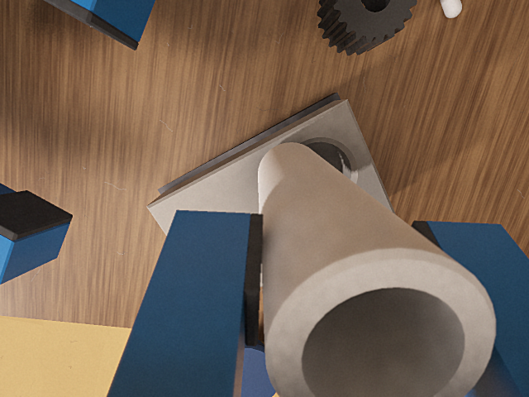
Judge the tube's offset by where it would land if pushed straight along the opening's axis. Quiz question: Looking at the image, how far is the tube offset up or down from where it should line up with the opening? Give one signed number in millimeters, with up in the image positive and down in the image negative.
+1.2 mm
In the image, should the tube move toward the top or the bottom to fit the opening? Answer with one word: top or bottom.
bottom
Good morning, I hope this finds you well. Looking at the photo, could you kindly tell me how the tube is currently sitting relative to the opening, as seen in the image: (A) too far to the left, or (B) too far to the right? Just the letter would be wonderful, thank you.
A
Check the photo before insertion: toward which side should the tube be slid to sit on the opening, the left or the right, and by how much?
The right, 11.6 mm
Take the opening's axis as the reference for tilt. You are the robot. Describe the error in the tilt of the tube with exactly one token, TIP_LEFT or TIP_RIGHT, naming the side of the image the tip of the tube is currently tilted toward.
TIP_LEFT
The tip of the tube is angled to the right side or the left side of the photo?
It is angled to the left side.
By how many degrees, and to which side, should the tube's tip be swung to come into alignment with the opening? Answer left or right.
2.6 degrees, right
